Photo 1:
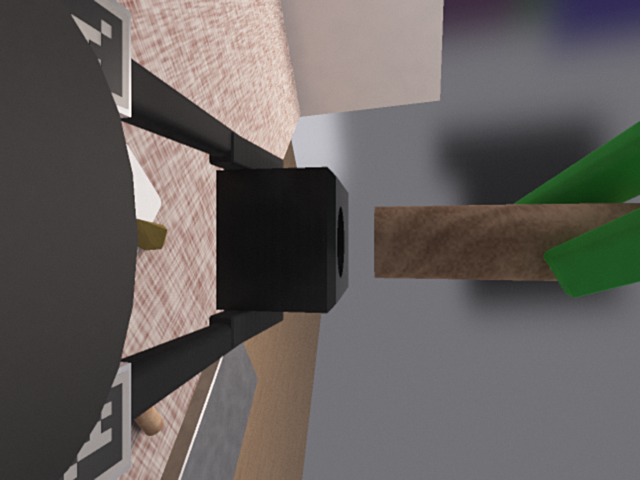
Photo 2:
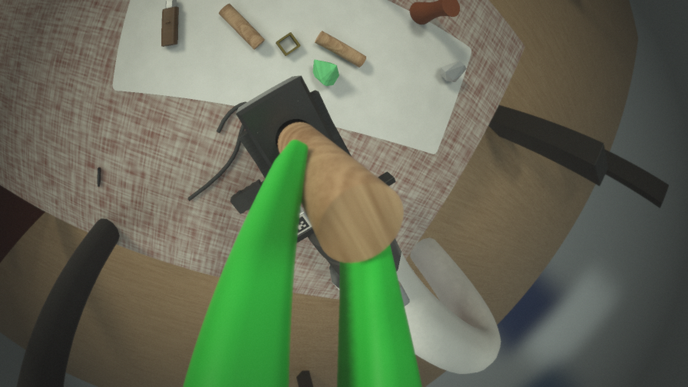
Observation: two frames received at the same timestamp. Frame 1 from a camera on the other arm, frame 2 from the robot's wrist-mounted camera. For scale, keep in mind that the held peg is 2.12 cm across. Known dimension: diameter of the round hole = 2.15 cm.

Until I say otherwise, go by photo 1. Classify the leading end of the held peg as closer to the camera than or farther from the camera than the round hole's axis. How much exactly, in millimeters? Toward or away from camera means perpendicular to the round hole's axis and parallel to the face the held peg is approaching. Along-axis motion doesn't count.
0.0 mm
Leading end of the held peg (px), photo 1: [374, 242]
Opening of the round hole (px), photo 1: [341, 242]
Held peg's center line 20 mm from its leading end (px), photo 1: [444, 242]
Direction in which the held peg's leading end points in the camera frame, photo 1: [-0.99, 0.00, 0.16]
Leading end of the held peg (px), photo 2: [298, 143]
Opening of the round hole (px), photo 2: [295, 138]
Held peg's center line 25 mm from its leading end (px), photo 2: [310, 157]
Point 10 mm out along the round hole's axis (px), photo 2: [298, 143]
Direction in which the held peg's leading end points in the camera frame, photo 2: [-0.34, -0.41, 0.84]
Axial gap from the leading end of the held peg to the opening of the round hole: 10.0 mm
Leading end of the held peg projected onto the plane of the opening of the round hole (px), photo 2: [295, 138]
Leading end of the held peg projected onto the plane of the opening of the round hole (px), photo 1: [341, 242]
